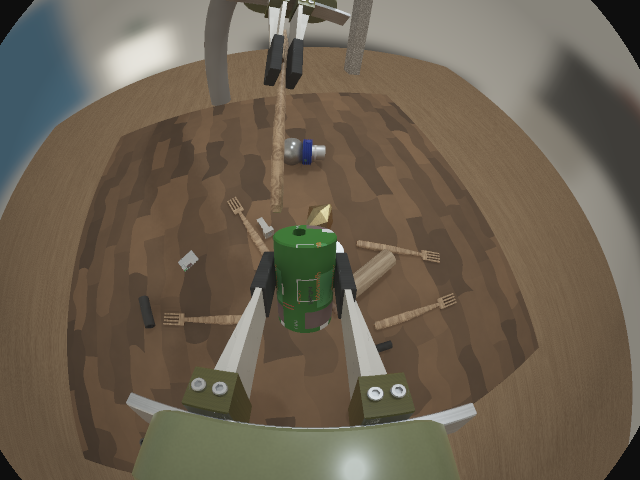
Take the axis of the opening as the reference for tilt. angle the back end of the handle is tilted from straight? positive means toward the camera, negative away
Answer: -20°
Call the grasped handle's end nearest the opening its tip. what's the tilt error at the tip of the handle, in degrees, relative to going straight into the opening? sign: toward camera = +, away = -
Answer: +20°
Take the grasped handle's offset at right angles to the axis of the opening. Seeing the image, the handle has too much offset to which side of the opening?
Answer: The left
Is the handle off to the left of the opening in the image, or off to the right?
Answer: It's off to the left.
